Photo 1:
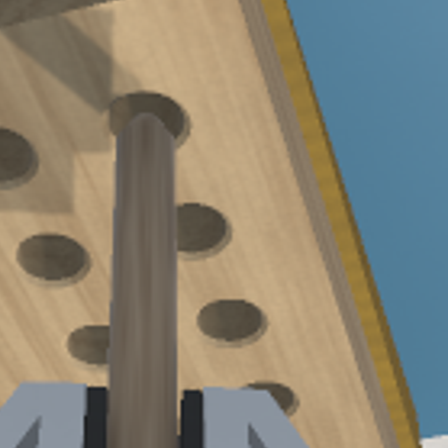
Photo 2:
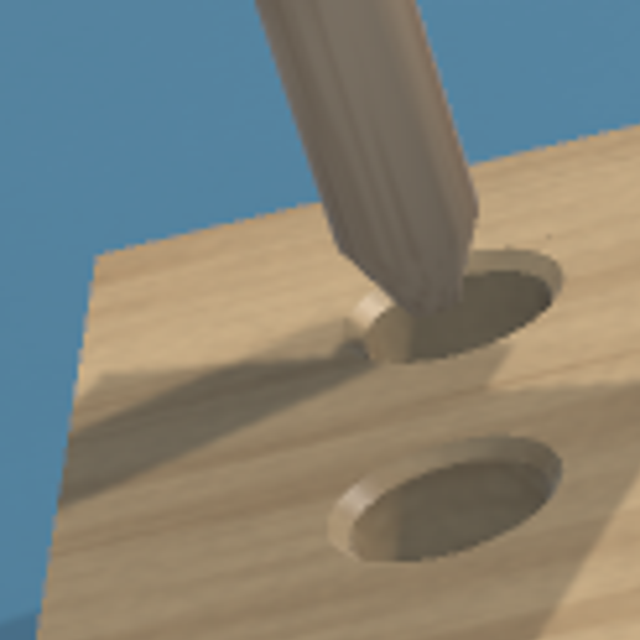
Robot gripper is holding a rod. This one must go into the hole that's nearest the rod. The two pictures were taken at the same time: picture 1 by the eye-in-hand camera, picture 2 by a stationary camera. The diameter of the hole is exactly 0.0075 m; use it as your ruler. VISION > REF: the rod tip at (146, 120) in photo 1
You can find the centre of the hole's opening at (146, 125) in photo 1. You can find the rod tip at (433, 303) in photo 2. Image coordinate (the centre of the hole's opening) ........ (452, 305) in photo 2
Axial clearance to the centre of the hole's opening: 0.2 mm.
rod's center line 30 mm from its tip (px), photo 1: (142, 366)
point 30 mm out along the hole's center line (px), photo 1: (140, 370)
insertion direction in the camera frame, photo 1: [-0.01, -0.74, 0.67]
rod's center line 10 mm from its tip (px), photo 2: (356, 64)
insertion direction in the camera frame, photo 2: [0.21, 0.79, 0.58]
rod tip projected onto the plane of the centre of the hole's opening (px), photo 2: (434, 306)
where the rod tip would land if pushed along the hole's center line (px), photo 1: (146, 119)
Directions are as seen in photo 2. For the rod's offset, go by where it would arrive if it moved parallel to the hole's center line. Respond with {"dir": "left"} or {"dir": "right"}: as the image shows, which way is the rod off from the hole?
{"dir": "left"}
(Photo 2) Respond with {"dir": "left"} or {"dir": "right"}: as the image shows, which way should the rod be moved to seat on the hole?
{"dir": "right"}
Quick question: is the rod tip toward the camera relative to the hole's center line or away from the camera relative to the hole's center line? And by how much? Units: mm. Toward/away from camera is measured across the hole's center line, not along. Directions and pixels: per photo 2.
0 mm
